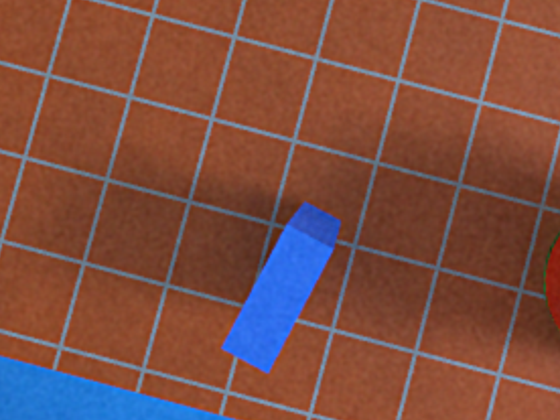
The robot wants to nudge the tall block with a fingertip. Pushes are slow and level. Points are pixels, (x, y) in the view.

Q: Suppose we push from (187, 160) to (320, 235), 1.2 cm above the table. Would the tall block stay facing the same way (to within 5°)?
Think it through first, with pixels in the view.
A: In the view, it goes mostly right.
The center of mass is at (288, 276). Projected to the push's height, it's at (295, 263).
The push's line passes above the center of mass.
Pushing right, above the center of mass, turns it clockwise.
Answer: No
